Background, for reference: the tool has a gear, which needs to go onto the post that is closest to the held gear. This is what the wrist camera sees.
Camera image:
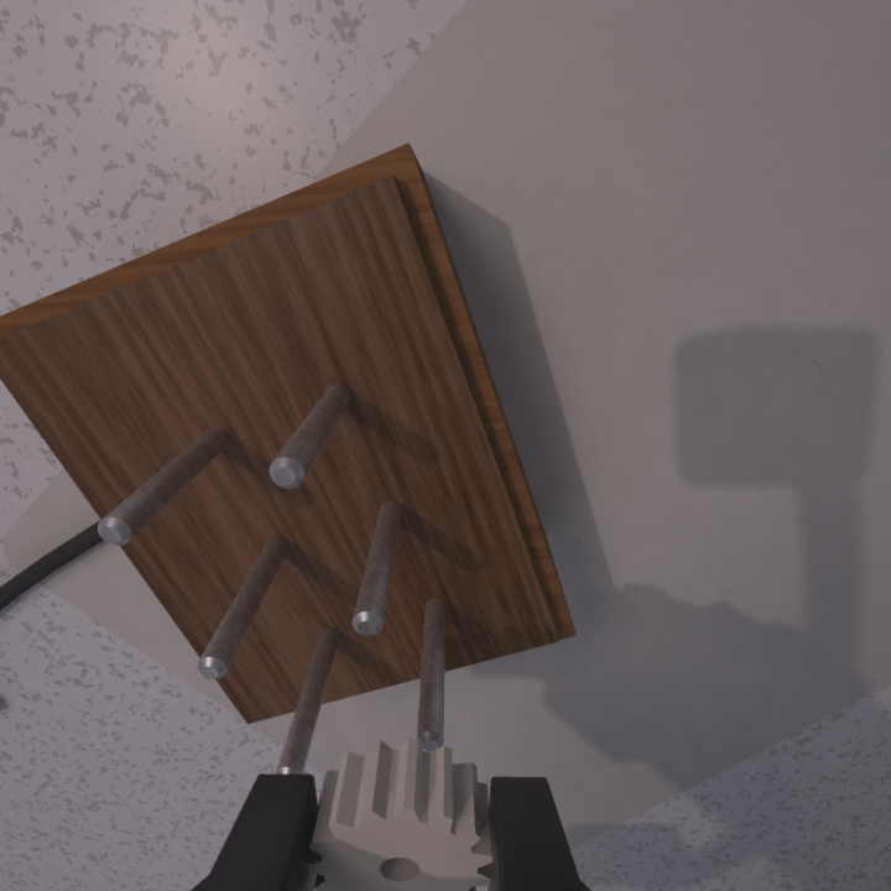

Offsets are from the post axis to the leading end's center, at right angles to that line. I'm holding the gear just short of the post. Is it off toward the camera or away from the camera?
It's off toward the camera.
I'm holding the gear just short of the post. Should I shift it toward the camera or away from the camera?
I should shift it away from the camera.
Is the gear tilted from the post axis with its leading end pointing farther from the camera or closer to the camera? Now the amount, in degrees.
0°
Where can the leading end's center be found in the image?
(404, 796)
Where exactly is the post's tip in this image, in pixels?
(429, 746)
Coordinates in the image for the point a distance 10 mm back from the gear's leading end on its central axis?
(400, 863)
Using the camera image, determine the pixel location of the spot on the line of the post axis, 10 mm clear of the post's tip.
(427, 799)
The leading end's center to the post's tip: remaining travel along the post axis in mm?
10.8 mm
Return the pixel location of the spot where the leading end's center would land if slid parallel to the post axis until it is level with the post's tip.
(409, 738)
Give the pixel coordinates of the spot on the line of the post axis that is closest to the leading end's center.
(427, 804)
